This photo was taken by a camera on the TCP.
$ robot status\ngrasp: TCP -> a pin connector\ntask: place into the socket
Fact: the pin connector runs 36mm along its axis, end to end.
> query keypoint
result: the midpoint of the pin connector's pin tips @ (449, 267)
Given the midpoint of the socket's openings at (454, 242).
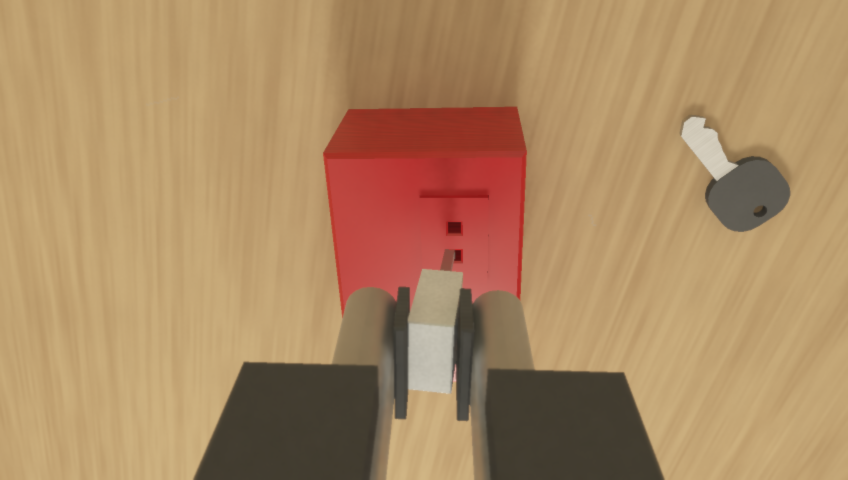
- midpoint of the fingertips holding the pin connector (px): (433, 331)
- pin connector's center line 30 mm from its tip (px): (433, 341)
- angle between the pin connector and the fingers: 7°
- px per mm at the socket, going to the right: 3.9
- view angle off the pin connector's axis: 31°
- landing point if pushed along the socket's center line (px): (450, 250)
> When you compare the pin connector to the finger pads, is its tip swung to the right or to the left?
right
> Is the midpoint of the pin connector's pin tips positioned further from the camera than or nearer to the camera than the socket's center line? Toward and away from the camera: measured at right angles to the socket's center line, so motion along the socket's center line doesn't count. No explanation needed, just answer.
further
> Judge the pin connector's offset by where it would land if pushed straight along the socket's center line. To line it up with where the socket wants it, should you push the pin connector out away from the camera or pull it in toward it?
Pull in
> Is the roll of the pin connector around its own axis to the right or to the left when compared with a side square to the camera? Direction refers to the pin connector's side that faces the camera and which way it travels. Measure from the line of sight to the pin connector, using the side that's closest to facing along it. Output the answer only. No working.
left
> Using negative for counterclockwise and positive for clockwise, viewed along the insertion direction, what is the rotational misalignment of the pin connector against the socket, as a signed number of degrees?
+3°
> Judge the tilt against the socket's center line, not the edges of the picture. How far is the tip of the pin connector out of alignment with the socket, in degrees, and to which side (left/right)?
4 degrees, right
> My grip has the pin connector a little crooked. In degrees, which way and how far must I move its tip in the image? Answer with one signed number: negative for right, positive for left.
4°
